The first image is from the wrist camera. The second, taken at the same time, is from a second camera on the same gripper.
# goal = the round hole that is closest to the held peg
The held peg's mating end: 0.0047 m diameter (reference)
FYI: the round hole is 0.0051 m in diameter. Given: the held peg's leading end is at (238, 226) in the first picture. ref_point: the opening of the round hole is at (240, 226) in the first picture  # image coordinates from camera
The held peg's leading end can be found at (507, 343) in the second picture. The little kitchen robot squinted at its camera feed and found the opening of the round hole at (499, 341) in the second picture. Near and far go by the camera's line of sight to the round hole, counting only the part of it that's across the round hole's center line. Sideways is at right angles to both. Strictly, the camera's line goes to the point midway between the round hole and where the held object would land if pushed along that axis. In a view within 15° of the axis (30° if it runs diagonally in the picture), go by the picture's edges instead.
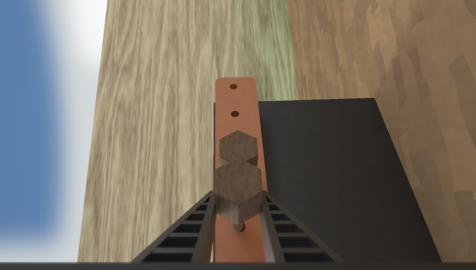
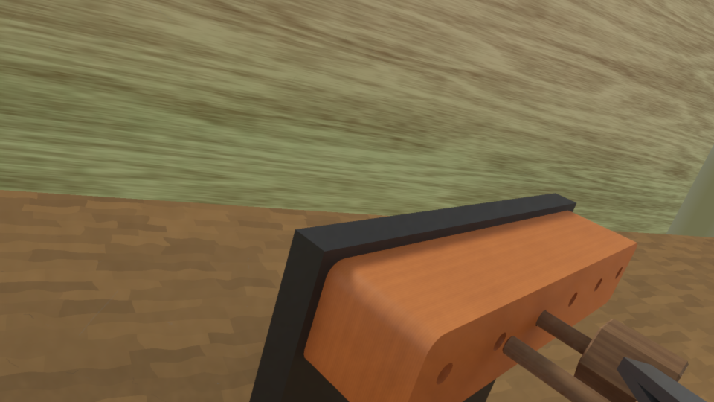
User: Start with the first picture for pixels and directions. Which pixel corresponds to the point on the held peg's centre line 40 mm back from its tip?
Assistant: (237, 187)
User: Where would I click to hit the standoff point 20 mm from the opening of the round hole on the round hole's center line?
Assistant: (240, 209)
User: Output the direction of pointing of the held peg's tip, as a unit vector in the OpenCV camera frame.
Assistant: [0.00, 0.60, 0.80]
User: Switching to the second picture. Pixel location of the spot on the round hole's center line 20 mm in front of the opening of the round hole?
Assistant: (580, 397)
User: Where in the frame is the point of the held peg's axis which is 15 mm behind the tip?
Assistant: (568, 385)
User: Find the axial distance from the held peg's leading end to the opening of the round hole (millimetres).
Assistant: 2.0 mm
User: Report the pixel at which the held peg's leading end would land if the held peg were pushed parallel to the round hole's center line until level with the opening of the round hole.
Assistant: (500, 338)
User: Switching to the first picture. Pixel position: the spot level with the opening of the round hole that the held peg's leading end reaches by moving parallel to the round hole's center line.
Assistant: (238, 228)
